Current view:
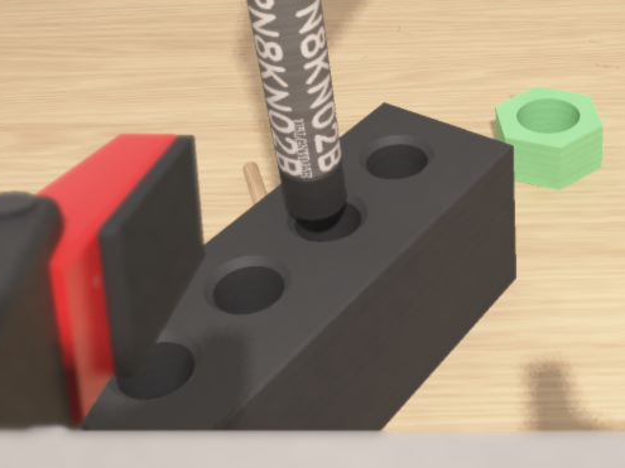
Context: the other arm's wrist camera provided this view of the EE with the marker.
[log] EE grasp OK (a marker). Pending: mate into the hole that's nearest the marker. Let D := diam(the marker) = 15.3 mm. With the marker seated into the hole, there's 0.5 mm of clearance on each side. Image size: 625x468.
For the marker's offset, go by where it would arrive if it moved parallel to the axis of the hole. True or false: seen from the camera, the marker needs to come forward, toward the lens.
True

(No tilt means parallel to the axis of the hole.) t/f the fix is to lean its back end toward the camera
false

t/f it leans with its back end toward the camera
true

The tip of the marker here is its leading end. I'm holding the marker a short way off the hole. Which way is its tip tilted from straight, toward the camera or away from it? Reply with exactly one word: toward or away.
away

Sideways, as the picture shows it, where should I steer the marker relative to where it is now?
Further right

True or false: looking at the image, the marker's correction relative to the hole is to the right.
True

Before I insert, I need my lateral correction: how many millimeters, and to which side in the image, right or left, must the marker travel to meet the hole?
2.0 mm, right
